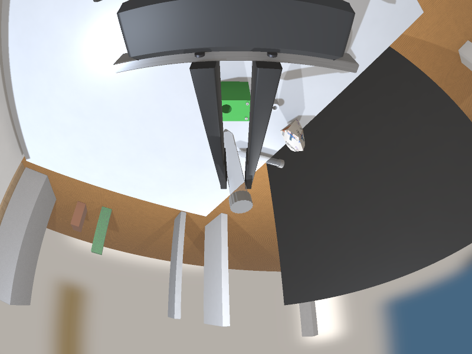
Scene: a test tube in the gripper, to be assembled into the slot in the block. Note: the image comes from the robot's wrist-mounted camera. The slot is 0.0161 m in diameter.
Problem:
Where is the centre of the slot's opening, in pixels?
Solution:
[226, 109]
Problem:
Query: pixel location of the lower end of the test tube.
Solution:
[225, 130]
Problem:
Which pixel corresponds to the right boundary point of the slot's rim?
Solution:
[231, 108]
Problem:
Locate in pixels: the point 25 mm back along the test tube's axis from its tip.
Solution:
[228, 142]
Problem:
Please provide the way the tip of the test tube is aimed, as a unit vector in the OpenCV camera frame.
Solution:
[-0.15, -0.72, 0.68]
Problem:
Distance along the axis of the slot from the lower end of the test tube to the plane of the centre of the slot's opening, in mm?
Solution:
Unclear at this size: about 52 to 84 mm. A closer look would help.
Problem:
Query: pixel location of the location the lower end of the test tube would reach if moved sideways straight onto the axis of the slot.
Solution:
[226, 135]
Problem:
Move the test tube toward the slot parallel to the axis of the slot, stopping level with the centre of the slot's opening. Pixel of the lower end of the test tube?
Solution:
[225, 104]
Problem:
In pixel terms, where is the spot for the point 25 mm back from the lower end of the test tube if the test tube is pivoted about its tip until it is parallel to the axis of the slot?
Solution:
[225, 144]
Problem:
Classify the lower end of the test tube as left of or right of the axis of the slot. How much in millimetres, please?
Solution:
0.7 mm left
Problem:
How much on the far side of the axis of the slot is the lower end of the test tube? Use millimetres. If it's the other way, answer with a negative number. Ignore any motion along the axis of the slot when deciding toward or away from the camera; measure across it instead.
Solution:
-8.3
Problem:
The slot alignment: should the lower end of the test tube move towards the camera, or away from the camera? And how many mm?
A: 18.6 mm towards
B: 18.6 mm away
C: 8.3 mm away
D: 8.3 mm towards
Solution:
C
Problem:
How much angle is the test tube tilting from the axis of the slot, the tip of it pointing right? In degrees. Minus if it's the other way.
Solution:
-7
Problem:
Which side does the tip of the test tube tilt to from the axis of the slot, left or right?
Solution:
left
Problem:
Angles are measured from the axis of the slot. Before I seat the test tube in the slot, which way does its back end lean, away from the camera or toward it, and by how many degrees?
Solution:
Toward the camera, by 7 degrees.
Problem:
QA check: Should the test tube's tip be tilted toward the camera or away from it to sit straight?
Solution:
The tip should be tilted 7° toward the camera.
